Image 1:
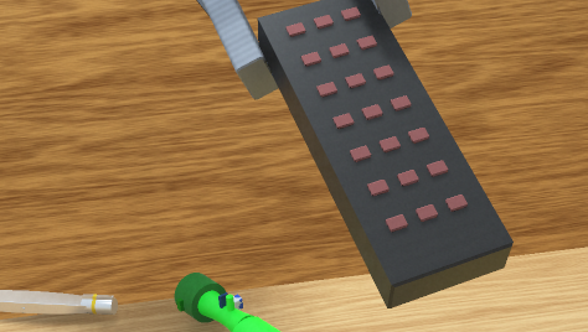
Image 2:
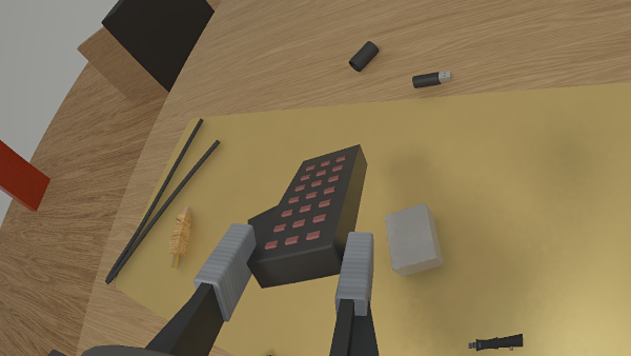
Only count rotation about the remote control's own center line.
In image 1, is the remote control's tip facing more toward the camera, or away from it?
Toward

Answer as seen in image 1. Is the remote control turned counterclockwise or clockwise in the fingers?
Clockwise

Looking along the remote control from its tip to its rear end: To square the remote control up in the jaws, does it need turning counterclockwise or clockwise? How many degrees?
19° counterclockwise
